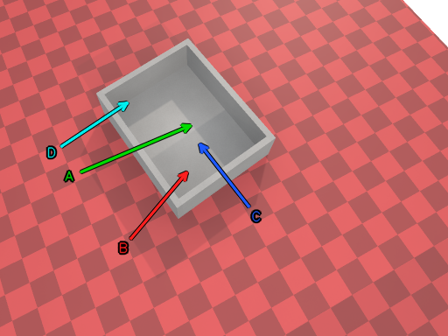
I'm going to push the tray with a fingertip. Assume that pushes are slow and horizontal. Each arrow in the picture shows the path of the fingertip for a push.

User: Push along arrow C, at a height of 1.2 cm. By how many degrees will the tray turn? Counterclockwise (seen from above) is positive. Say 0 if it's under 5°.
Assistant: 0
